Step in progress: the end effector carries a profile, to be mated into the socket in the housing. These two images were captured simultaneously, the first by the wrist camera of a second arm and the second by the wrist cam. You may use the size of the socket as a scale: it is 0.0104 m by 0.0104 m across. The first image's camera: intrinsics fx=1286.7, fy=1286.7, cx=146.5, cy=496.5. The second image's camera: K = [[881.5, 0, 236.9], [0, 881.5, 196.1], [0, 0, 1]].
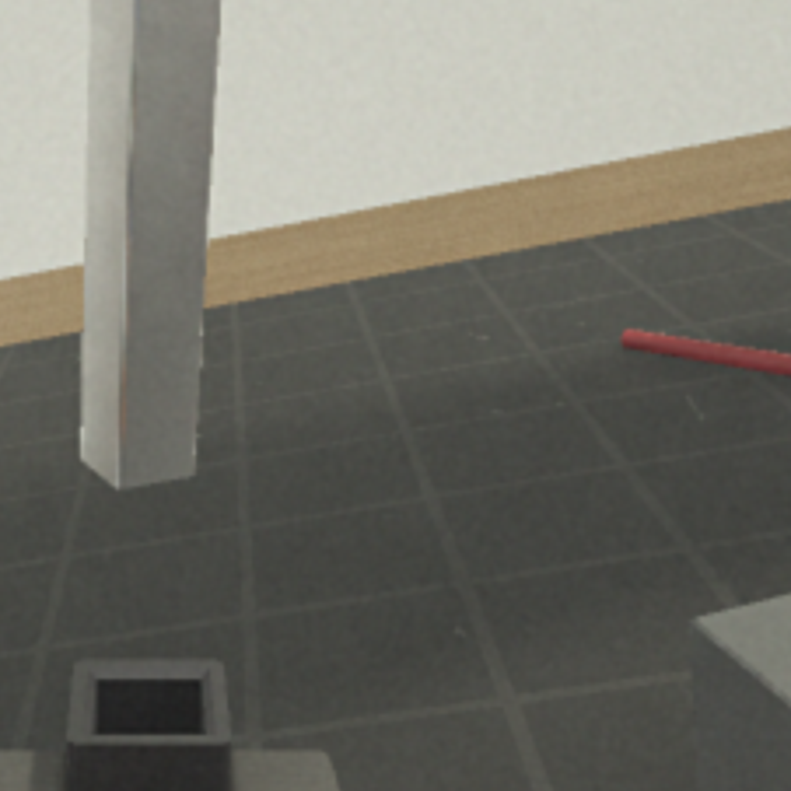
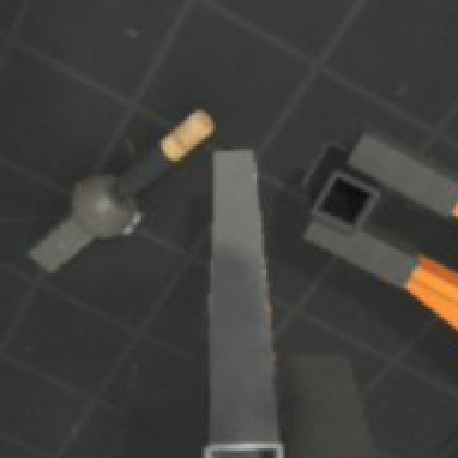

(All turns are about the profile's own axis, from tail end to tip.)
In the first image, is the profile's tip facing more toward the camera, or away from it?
away
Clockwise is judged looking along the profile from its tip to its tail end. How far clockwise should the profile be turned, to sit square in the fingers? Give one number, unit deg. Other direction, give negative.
0
